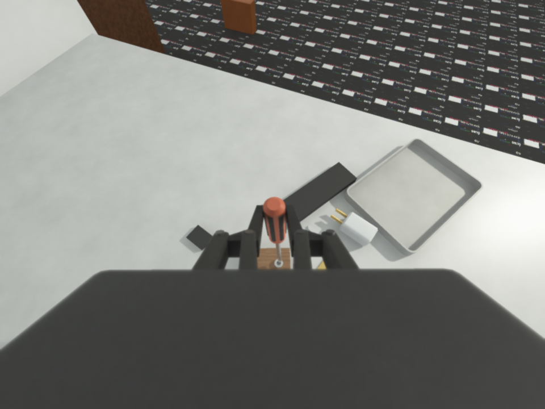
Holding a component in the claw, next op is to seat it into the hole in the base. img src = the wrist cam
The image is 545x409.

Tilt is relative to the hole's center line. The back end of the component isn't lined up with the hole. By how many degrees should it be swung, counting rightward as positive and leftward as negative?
+2.4°
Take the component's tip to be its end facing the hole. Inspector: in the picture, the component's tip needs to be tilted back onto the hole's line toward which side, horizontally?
Left
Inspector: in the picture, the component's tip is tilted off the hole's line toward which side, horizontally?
Right
